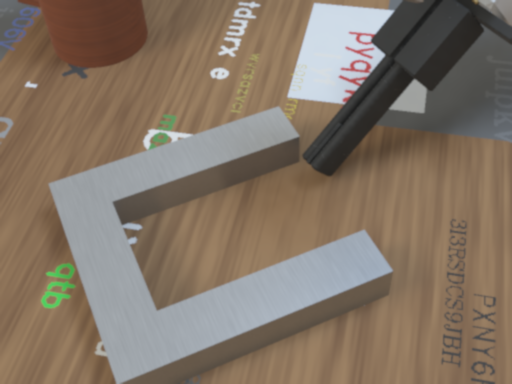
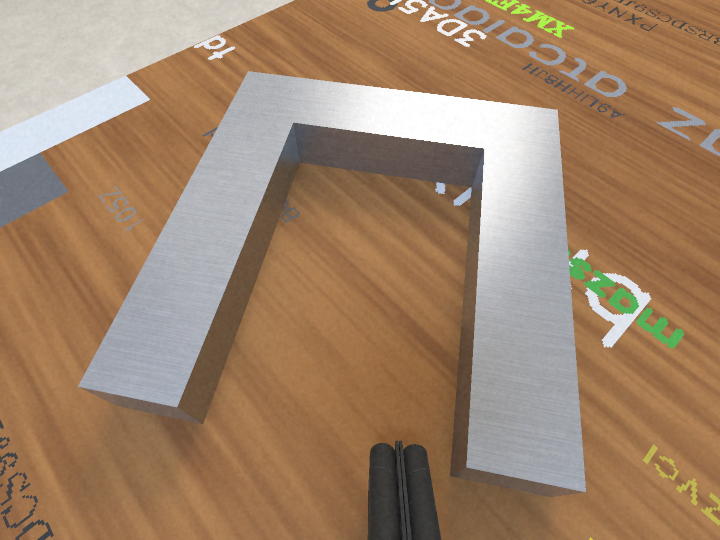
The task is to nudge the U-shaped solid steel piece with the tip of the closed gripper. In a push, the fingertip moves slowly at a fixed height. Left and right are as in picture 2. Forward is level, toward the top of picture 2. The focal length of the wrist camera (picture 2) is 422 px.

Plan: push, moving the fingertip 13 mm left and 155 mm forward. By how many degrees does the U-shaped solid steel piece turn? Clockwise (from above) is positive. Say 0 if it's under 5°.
0
